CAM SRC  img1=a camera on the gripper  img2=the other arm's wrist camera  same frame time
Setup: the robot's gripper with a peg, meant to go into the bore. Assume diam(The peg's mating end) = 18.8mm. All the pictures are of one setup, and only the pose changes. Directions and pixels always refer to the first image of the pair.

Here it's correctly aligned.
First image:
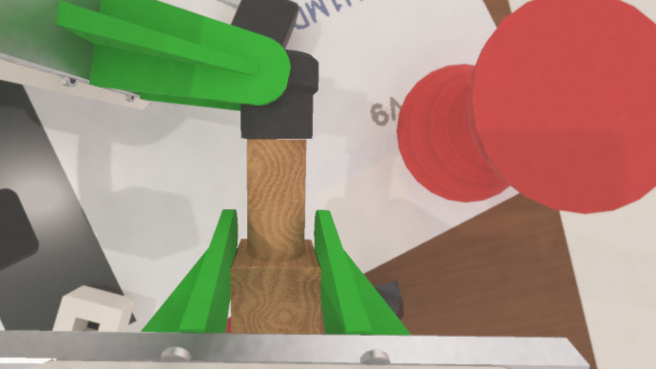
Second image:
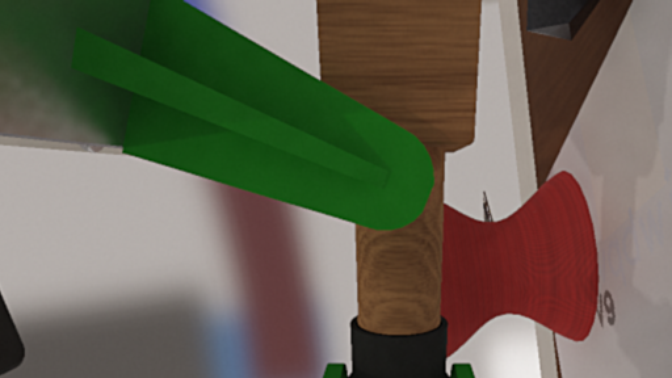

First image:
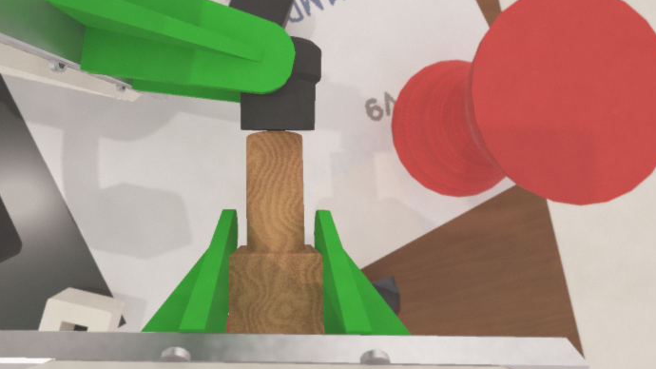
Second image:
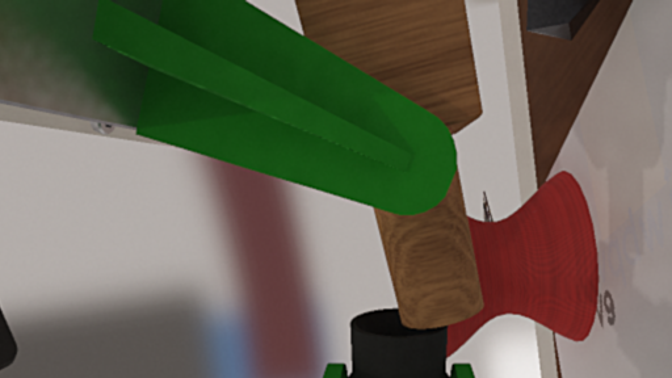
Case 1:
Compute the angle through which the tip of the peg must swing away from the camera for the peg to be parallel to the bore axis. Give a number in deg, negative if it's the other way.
-14
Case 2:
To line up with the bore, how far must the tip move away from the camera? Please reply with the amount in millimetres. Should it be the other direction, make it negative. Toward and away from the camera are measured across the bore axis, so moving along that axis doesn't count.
-9.7

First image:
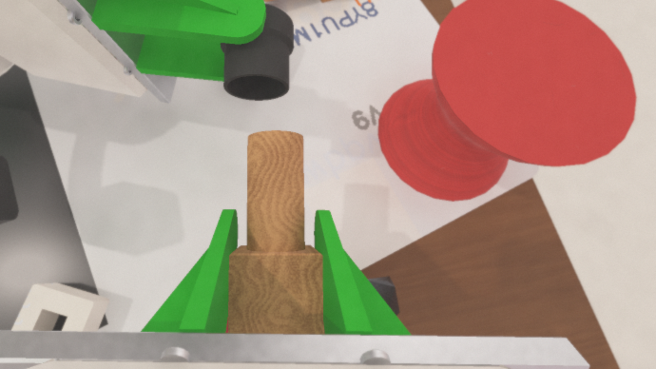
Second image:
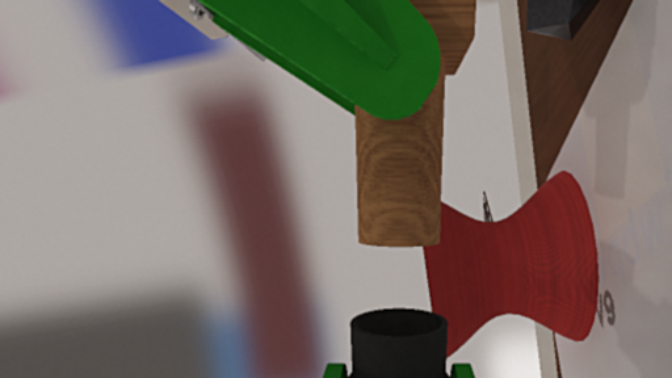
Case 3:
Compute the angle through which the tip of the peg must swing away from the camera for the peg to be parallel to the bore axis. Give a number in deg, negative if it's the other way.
0
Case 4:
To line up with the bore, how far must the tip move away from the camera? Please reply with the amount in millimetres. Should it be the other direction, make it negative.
0.3

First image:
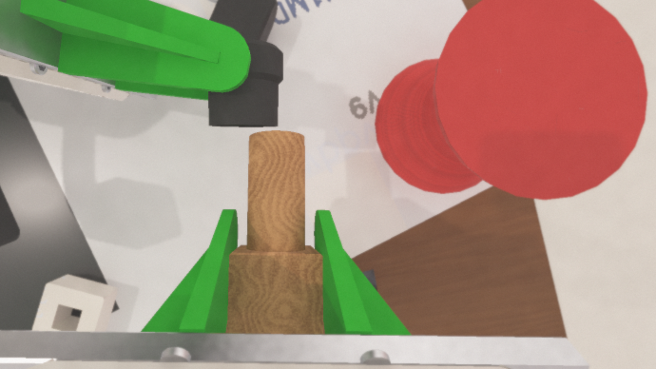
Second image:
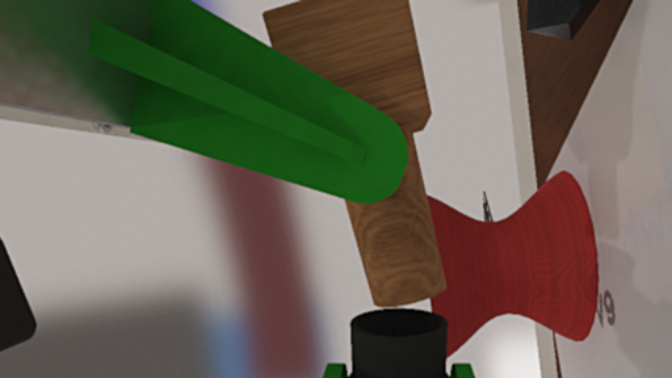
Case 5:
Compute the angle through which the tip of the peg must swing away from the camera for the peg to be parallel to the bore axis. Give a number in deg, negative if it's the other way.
-14
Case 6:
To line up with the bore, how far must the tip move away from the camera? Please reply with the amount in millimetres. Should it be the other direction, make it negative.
-2.1

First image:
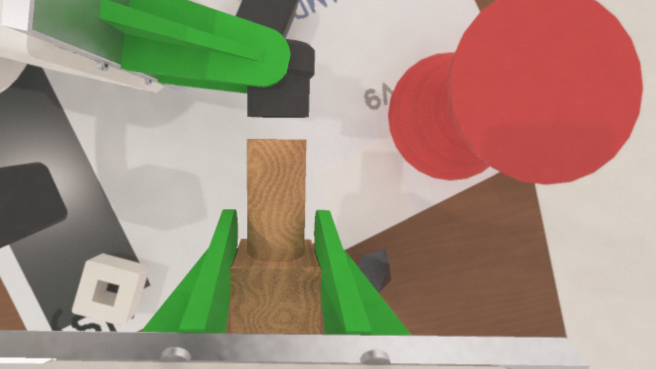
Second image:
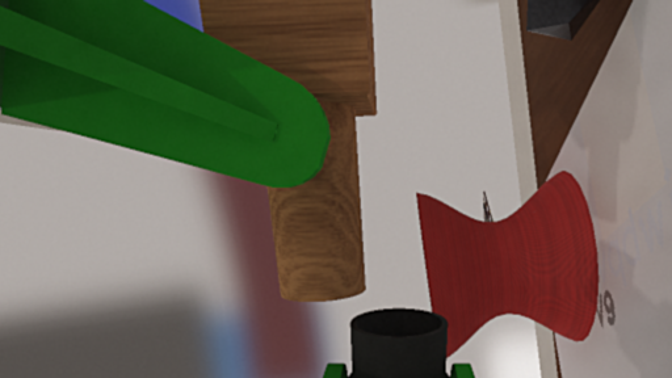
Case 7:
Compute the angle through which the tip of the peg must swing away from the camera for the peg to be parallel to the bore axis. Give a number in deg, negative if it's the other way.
-2
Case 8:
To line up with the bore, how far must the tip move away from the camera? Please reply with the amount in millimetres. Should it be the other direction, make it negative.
16.7

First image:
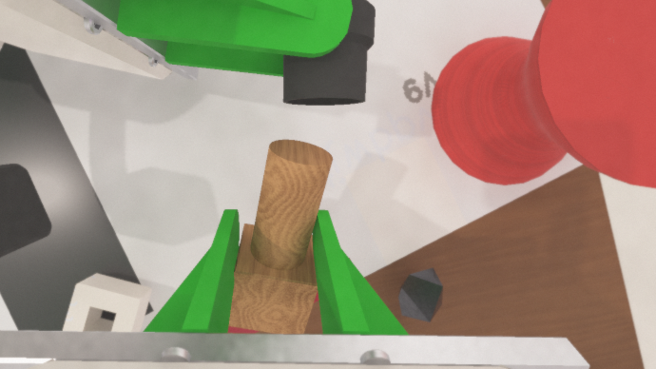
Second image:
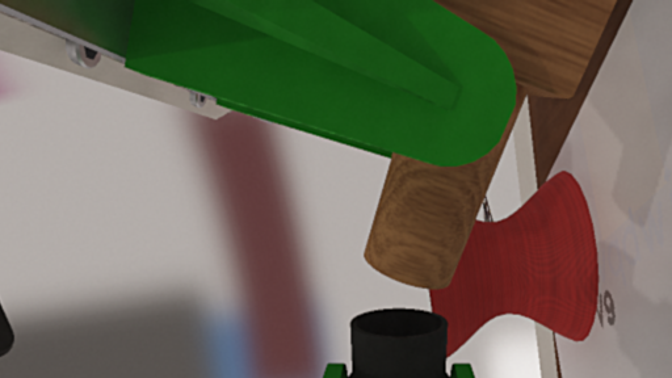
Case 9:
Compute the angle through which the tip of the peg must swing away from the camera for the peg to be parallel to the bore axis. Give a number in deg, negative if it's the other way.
17
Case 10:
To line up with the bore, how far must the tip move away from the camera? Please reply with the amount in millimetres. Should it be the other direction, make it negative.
-1.1
